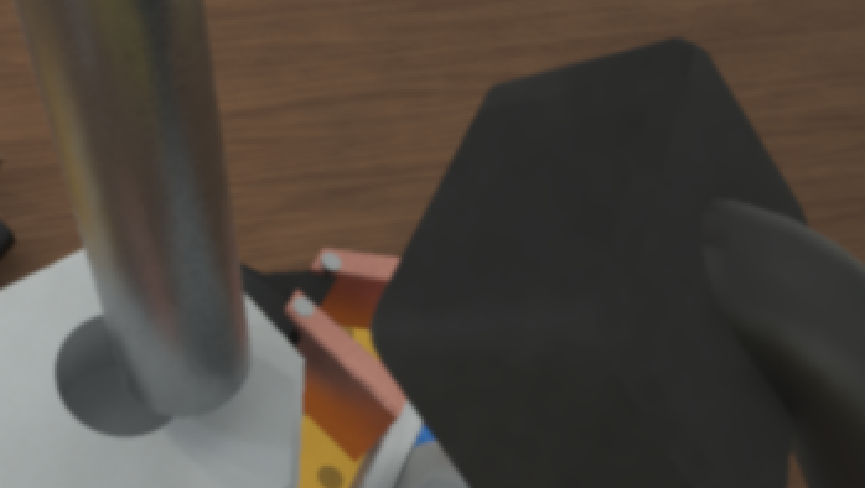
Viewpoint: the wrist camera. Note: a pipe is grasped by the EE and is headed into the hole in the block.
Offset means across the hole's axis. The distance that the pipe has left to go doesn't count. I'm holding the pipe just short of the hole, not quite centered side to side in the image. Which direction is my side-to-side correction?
Leftward.

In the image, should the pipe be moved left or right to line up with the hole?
Left

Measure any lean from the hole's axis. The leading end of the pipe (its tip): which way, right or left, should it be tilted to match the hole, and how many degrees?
Left, 11°
